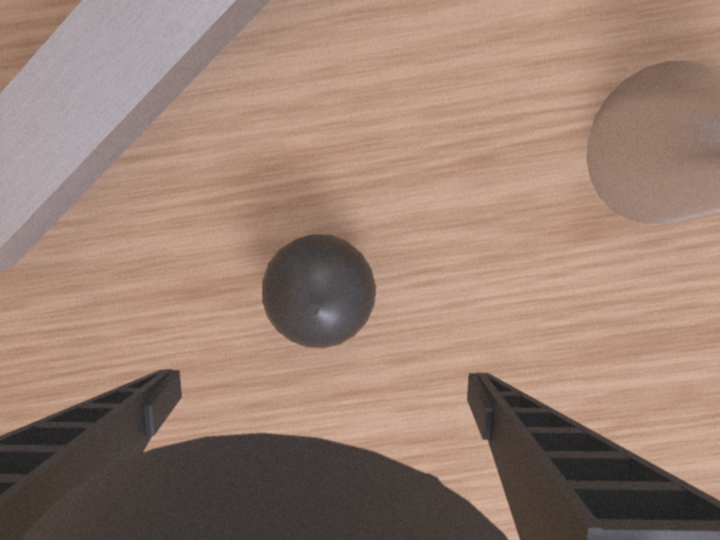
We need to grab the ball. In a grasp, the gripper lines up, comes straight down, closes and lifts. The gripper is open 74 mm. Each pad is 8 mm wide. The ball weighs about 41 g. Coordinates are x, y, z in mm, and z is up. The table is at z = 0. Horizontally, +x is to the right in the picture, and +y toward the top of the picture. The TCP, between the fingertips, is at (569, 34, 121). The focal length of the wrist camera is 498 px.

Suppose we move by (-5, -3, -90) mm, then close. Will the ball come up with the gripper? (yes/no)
yes
